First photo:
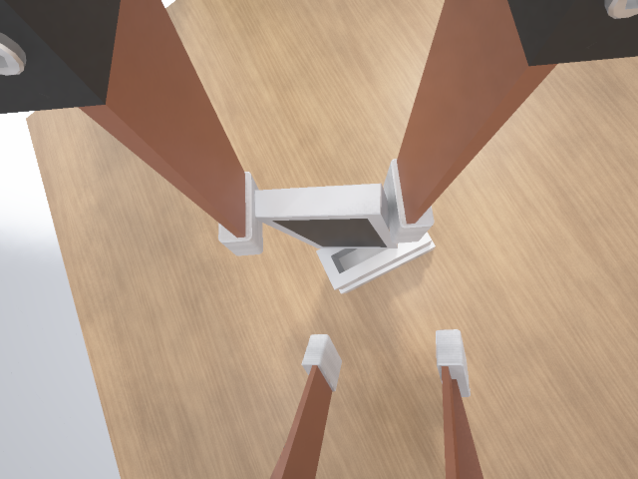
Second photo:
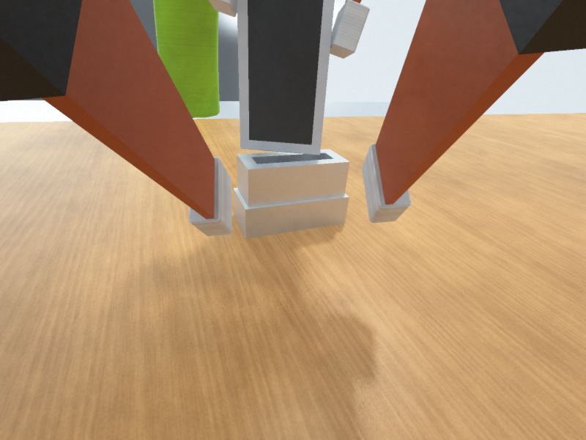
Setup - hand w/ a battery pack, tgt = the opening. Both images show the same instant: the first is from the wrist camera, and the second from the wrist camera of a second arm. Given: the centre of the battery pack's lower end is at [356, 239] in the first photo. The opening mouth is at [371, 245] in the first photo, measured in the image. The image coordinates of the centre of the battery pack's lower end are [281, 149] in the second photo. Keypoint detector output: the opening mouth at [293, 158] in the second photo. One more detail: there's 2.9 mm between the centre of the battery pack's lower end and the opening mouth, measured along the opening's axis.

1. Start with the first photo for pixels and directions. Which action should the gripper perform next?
Tilt the battery pack's rear end 2° toward the bottom of the picture, pivoting on its tip. Twist it 28° anticlockwise, as seen from its rear end. Shift the battery pack 7.1 mm to the right and 3.3 mm toward the bottom of the picture. Then guide it straight in.

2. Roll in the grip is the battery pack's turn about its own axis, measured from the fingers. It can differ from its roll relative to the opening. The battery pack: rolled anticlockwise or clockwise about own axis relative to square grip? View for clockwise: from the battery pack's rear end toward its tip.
Clockwise
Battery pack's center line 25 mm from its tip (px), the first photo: [345, 230]
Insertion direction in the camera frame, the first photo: [0.28, 0.13, 0.95]
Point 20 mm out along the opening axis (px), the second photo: [296, 119]
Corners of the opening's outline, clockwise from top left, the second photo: [251, 157], [325, 152], [334, 158], [257, 164]
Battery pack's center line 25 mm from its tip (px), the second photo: [282, 99]
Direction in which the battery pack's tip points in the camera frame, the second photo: [-0.05, 0.89, 0.46]
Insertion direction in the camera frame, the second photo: [-0.06, 0.87, 0.49]
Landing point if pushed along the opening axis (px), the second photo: [280, 155]
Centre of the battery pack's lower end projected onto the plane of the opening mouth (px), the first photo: [357, 240]

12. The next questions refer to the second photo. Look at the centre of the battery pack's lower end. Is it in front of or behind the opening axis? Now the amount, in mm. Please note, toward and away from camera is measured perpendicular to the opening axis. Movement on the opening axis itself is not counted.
3.8 mm behind

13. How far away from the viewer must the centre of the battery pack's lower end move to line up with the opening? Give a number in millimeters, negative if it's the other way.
-3.8

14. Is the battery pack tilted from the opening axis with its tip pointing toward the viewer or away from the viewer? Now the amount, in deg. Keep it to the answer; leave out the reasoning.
2° toward

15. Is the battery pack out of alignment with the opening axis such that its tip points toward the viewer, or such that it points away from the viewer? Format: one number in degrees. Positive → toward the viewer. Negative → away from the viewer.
2
